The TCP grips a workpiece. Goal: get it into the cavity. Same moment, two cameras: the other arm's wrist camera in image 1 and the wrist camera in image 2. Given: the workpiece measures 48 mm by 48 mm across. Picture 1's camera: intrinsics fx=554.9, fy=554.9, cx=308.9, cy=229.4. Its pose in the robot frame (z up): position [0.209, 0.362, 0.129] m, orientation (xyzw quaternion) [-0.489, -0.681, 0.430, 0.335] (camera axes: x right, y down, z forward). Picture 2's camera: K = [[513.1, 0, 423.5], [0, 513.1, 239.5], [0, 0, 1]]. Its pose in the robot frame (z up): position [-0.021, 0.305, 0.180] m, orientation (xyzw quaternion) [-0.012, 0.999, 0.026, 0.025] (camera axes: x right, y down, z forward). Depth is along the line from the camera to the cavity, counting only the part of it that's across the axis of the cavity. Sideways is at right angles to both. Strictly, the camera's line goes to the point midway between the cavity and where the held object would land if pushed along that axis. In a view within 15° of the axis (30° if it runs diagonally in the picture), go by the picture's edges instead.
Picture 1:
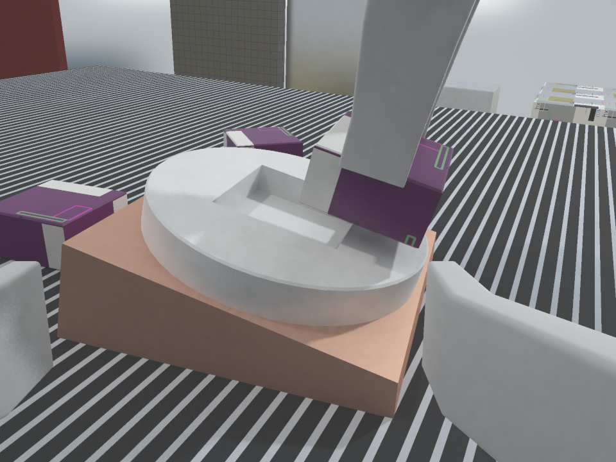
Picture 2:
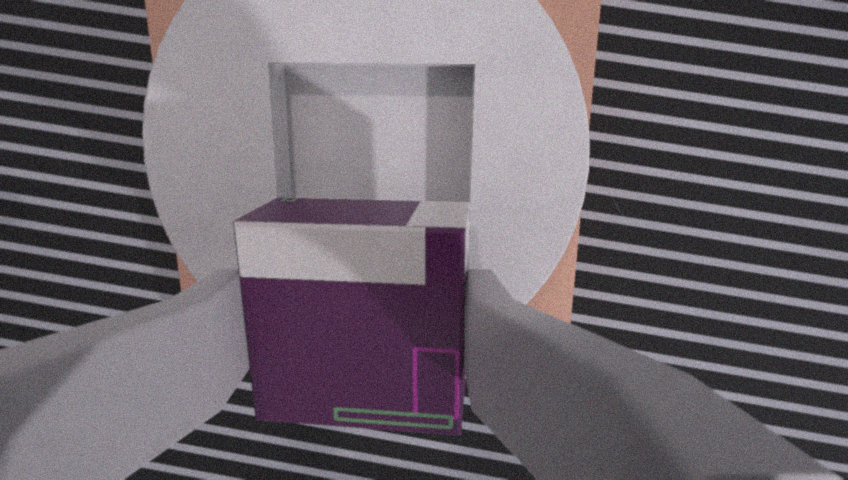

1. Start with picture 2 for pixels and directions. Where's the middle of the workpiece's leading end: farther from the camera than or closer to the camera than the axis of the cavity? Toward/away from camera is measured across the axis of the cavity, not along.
Farther

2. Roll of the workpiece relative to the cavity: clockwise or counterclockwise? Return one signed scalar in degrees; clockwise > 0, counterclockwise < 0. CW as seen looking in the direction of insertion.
-1

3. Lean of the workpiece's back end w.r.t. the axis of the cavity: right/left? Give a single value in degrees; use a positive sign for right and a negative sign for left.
-3

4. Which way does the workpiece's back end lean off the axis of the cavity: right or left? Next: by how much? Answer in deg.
Left, 3°

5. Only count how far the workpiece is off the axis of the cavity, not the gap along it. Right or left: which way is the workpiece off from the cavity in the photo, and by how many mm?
Right, 17 mm

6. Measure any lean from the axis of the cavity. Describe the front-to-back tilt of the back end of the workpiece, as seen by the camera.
Leaning away from the camera

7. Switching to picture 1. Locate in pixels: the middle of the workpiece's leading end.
(370, 201)

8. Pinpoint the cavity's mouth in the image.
(295, 202)

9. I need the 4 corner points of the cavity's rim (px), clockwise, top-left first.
(212, 201), (262, 164), (366, 202), (336, 249)

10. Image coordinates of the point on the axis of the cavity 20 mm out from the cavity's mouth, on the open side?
(306, 159)

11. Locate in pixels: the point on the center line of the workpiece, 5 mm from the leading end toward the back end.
(374, 190)

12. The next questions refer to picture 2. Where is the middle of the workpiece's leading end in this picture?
(375, 289)

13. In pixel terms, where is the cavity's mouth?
(372, 167)

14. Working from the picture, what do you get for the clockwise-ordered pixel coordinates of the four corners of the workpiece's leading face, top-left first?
(281, 200), (466, 204), (462, 373), (295, 363)

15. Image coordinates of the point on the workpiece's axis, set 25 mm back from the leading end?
(350, 334)

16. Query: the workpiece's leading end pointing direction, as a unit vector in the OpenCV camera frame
[0.12, -0.29, 0.95]

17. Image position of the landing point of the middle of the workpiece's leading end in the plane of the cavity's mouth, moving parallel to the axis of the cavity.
(380, 275)

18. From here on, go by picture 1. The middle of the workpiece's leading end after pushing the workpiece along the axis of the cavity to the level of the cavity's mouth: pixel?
(362, 225)
